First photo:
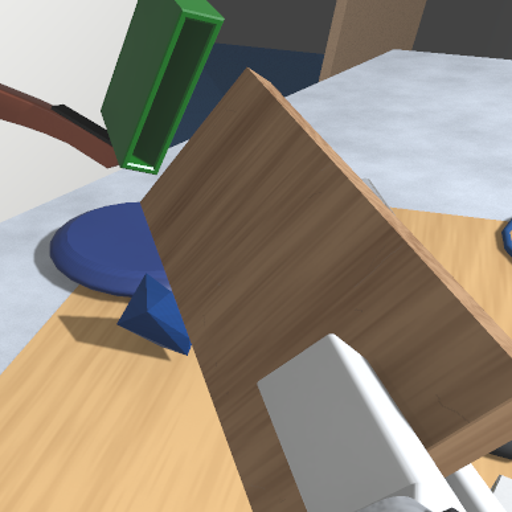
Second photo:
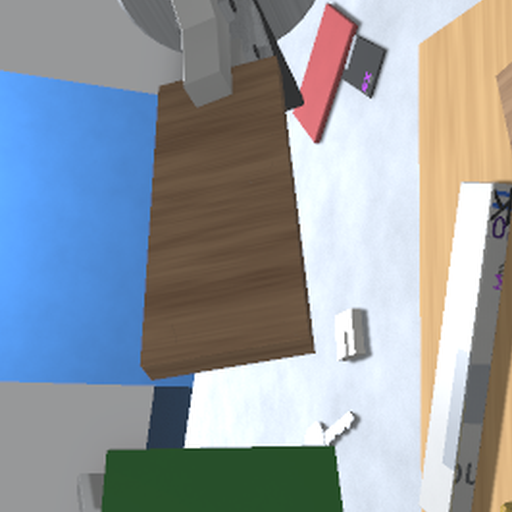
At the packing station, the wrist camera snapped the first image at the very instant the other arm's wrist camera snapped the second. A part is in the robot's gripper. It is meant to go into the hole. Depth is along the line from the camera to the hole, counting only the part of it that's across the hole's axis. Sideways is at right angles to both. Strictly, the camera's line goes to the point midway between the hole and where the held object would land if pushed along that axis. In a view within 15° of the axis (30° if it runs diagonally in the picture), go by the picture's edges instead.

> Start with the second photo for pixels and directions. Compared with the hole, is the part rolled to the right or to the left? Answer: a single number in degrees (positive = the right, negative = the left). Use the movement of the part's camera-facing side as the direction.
-16

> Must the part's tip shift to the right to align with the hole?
No

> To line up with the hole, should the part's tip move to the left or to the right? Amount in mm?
Left, 1.5 mm

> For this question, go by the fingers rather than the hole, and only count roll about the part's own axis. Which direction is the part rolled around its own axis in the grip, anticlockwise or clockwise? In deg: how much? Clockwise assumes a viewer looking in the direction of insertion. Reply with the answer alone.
Anticlockwise, 8 degrees

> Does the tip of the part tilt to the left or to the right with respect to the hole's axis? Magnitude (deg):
0 degrees

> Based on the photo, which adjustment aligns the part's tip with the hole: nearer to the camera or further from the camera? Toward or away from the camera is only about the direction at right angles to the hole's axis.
Nearer

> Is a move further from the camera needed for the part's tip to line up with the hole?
No
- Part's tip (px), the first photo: x=200, y=145
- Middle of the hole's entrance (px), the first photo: x=168, y=99
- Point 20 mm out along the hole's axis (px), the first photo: x=188, y=134
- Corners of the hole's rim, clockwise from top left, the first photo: x=186, y=19, x=214, y=26, x=153, y=168, x=129, y=163
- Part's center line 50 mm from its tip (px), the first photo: x=278, y=279
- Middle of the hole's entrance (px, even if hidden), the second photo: x=221, y=458
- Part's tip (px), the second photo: x=226, y=360
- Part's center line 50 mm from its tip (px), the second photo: x=222, y=180
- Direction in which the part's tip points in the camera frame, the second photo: [0.02, 0.75, -0.66]
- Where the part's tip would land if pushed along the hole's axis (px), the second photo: x=229, y=465
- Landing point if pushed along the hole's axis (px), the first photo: x=178, y=108
